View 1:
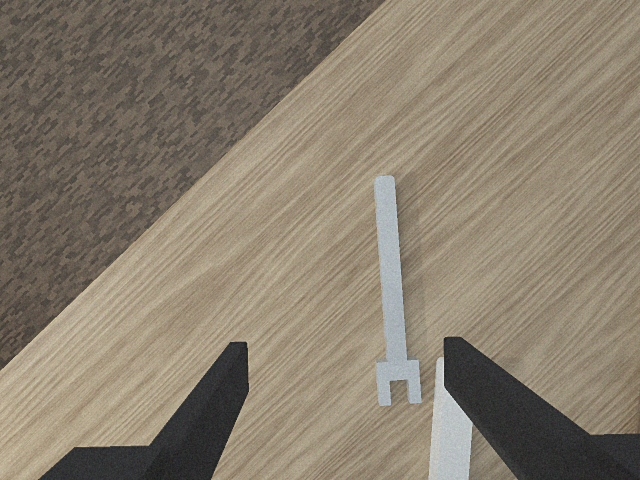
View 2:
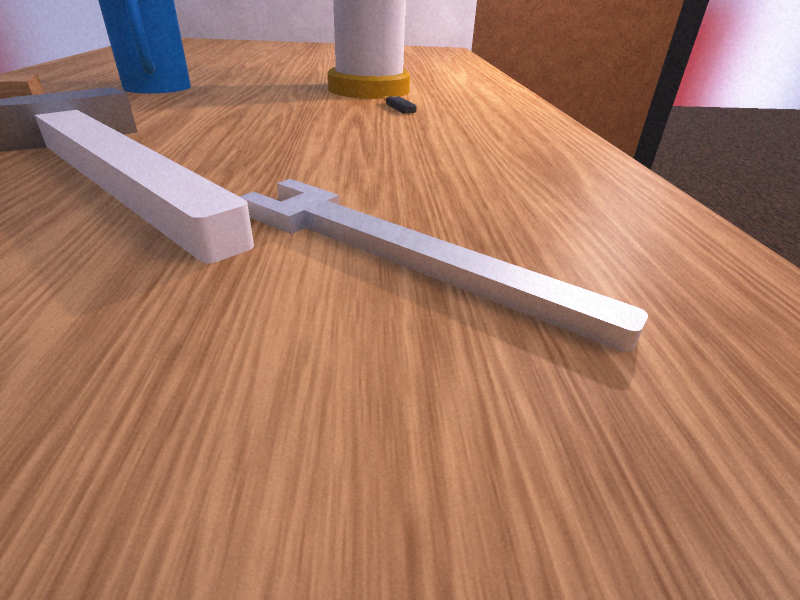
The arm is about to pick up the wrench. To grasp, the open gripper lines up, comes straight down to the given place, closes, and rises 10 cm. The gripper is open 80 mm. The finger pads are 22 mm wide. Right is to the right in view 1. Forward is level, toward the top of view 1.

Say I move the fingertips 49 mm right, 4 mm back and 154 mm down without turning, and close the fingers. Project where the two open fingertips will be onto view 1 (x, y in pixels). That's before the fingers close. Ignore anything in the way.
(343, 303) and (440, 300)

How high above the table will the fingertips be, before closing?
5 mm

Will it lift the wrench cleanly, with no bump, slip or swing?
Yes
